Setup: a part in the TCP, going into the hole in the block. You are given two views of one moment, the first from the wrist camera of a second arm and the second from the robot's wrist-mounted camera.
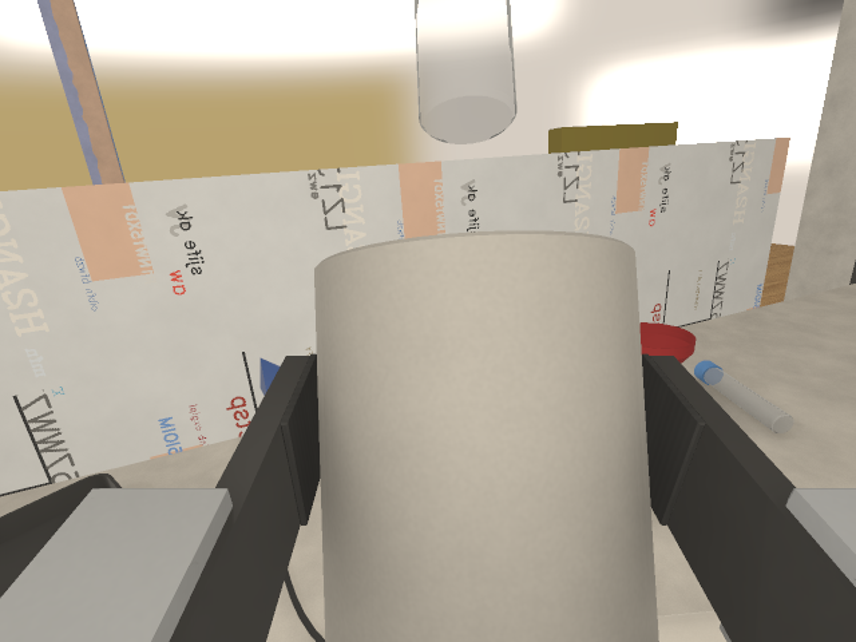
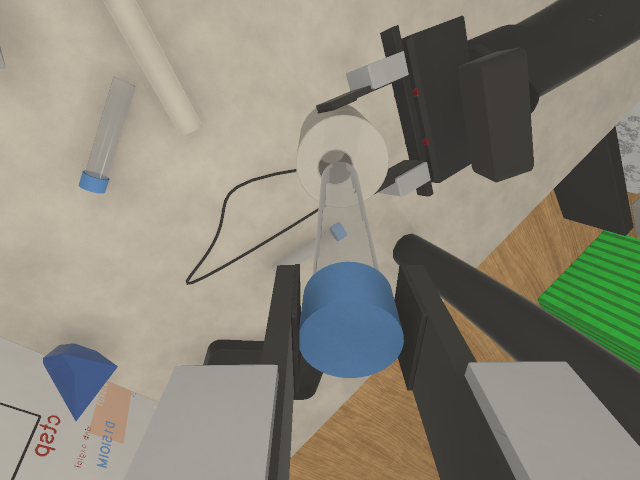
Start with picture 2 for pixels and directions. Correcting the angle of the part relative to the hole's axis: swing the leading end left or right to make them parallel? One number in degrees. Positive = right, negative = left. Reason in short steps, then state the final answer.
Leading end at (339, 179)
50 mm back along its center line: (342, 222)
If it were straight, that would be at (350, 220)
The difference has a component of 7.9 px left
At about 2.72 px/mm, that's 7.9 / 2.72 = 2.9 mm
Its rear end leans asin(2.9 / 50) = 3° that way, so its leading end points right
Answer: -3

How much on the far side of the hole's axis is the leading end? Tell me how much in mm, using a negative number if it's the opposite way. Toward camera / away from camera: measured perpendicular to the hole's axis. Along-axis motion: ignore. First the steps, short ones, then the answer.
Picture 2: leading end at (339, 179), hole at (335, 167)
Picture 1: leading end at (467, 122), hole at (464, 271)
Let g be the gap along the axis, d the offset away from picture 2's camera, and s the offset to the right in picture 2
s ≈ 0.6 mm
In picture 2 it looks 6.0 mm out along the axis: 0.27 g + 0.96 d - 0.01 s = 6.0
In picture 1 it looks 28.2 mm out along the axis: 0.99 g + 0.15 s = 28.2
Solving: g = 28.4 mm, d = -1.7 mm
Answer: -1.7

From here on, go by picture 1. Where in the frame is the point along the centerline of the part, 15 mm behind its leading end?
(464, 49)

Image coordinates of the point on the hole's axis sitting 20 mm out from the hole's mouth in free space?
(460, 167)

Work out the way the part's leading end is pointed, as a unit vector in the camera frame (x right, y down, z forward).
[0.04, 0.99, -0.10]

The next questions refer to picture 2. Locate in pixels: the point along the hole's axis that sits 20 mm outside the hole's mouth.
(338, 178)

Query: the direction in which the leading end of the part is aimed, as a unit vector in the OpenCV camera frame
[0.03, -0.48, 0.88]

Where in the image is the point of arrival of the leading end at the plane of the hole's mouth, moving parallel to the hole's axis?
(335, 164)

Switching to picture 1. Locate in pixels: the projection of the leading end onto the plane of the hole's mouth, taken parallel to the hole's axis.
(474, 270)

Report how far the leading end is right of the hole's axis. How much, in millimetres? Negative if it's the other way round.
1.8
